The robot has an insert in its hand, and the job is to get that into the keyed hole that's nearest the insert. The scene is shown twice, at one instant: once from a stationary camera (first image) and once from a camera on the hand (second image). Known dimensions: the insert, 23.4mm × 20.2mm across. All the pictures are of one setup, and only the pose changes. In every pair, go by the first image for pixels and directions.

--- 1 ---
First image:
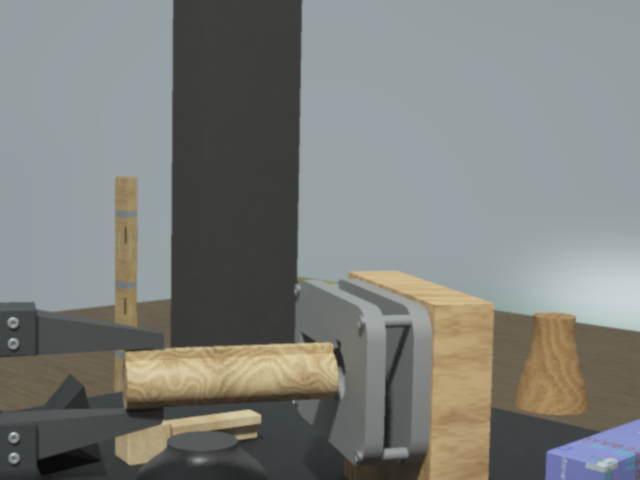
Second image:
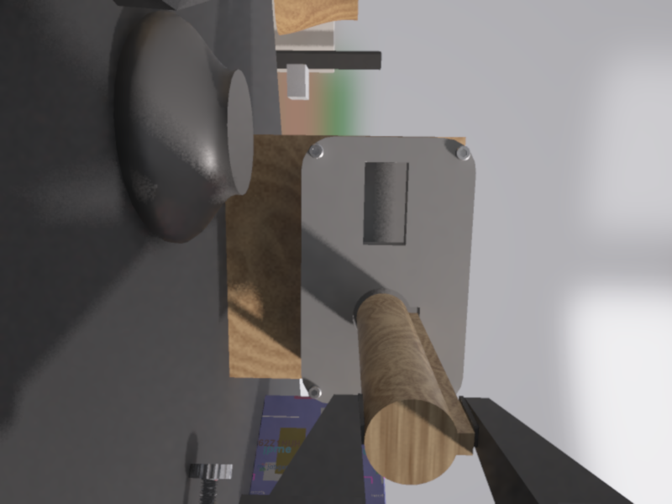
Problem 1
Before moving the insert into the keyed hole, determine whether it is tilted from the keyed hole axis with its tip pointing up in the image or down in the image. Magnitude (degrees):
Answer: 0°
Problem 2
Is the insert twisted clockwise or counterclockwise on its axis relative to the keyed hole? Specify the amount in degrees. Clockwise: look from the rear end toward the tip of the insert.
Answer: 0°
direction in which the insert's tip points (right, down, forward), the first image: [0.96, -0.01, 0.28]

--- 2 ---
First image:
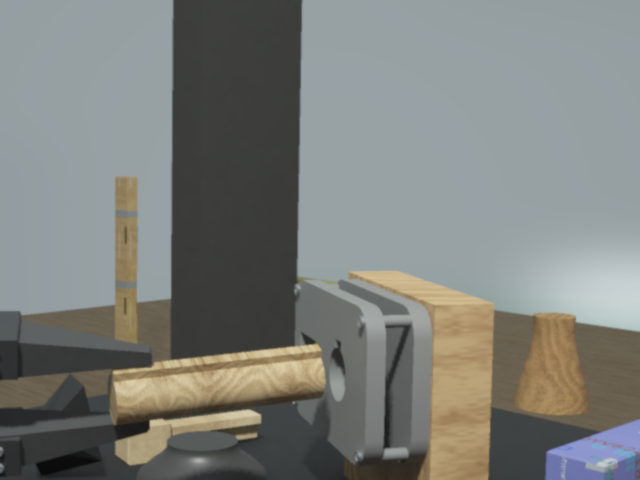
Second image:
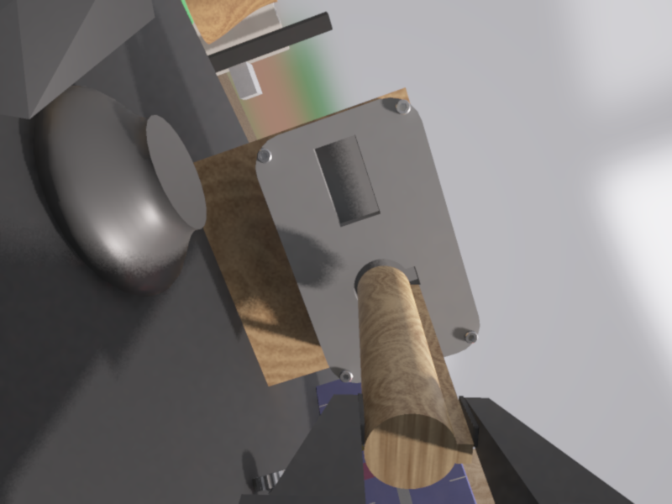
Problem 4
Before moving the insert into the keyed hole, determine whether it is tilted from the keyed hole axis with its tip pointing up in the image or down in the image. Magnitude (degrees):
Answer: up, 4°
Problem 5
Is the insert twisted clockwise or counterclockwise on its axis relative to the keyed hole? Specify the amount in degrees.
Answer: clockwise, 20°
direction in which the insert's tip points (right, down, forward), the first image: [0.93, -0.07, 0.36]

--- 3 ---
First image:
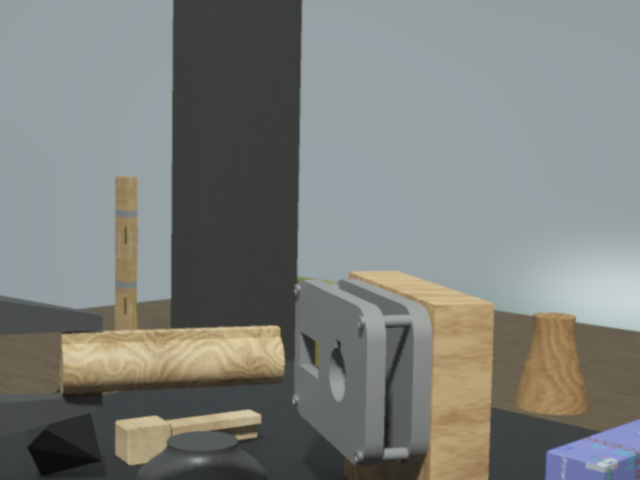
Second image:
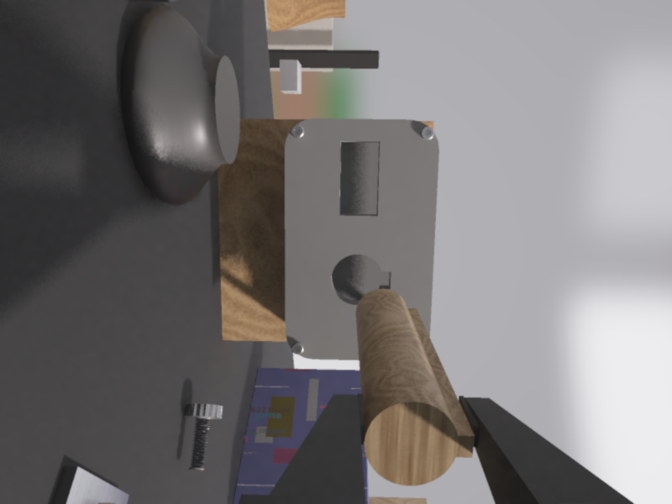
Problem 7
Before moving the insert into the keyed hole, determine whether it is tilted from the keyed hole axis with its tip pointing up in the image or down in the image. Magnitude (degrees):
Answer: 0°
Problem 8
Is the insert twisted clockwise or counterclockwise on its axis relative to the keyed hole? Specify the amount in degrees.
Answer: clockwise, 1°
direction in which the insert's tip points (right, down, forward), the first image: [0.95, 0.00, 0.31]
